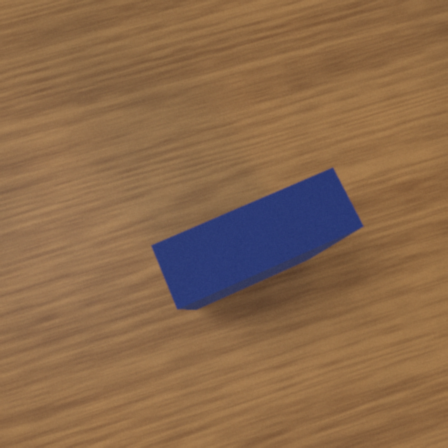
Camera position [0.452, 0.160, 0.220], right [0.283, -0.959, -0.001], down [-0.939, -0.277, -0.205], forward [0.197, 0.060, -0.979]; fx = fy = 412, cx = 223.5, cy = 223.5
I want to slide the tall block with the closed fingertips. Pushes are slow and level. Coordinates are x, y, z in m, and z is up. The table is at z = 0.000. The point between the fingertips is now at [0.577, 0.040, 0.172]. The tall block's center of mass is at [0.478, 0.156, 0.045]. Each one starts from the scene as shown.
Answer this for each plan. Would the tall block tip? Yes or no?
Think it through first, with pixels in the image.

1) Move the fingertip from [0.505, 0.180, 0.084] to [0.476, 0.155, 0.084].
Center of mass: [249, 254]
Path: [212, 146] to [258, 245]
The push is 0.084 m up, and the edge of the base is 0.011 m past the center of mass.
Tipping takes table friction over about 0.1, and most tables have more.
Answer: Yes

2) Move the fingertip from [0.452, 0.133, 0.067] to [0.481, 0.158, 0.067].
Center of mass: [249, 254]
Path: [294, 333] to [251, 238]
The push is 0.067 m up, and the edge of the base is 0.011 m past the center of mass.
Tipping takes table friction over about 0.2, and most tables have more.
Answer: Yes
